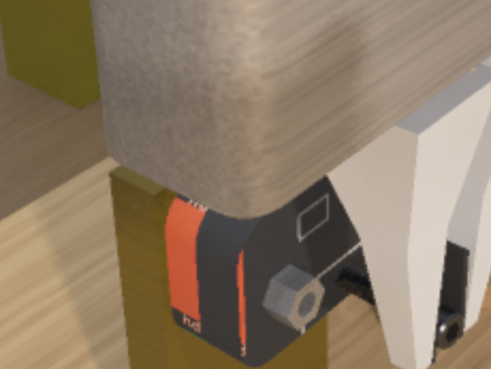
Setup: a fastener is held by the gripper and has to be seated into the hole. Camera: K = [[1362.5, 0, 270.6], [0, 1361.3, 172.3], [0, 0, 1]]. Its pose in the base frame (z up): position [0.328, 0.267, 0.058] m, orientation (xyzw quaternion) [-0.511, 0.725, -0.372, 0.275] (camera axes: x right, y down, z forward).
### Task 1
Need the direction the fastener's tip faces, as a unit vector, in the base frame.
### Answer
[0.89, 0.45, -0.06]

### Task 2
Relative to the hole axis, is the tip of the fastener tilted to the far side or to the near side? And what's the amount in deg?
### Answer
far side, 5 deg

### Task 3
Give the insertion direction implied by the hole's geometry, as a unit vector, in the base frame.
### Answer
[0.86, 0.51, 0.00]
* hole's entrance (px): (306, 304)
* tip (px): (343, 276)
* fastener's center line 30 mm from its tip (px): (440, 326)
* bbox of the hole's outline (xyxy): [298, 291, 315, 317]
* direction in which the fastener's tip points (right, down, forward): [-0.71, -0.34, 0.62]
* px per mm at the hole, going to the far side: 2.0

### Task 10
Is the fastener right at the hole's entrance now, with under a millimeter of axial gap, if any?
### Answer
no
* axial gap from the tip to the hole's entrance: 6.2 mm
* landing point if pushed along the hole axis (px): (323, 266)
